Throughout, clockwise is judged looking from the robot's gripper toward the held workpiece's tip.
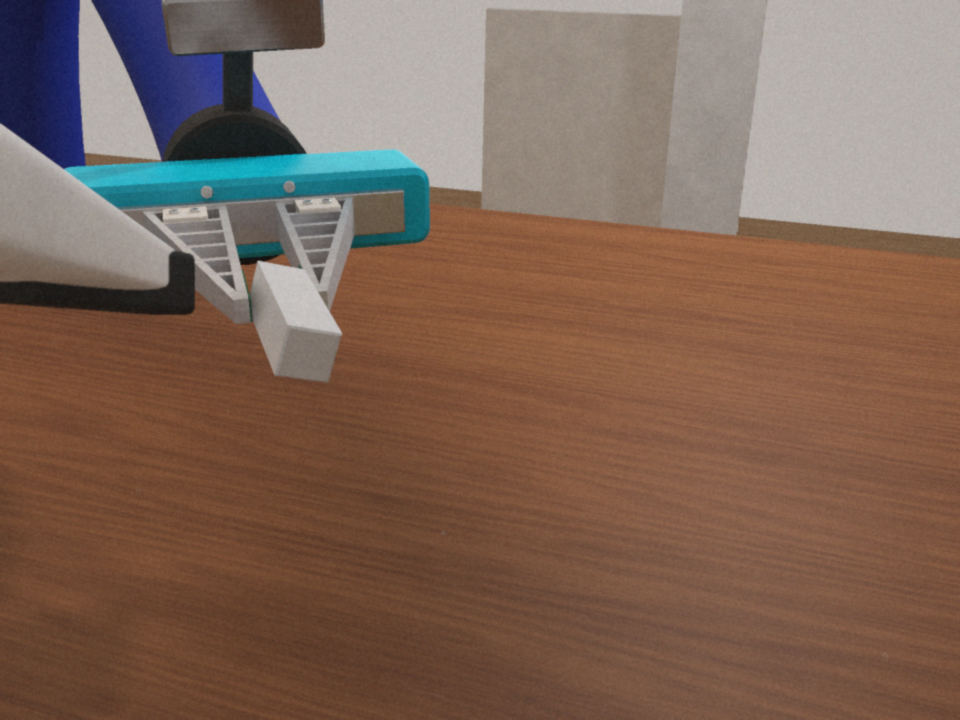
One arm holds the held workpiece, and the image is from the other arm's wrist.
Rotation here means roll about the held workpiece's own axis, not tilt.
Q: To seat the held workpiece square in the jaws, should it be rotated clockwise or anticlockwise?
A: Clockwise
